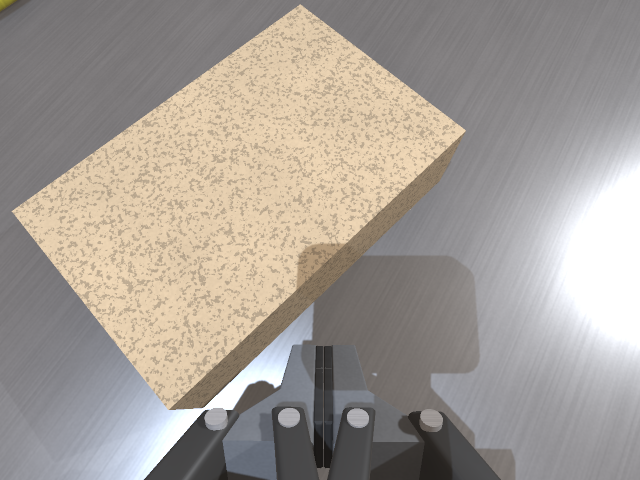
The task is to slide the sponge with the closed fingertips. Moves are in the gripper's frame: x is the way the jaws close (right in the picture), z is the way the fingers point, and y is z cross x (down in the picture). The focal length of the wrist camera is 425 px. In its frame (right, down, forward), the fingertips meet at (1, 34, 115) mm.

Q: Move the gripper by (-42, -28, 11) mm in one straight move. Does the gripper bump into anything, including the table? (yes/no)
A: yes

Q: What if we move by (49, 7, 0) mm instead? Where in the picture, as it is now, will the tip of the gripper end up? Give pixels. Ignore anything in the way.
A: (501, 386)

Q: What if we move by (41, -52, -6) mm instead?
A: (526, 192)
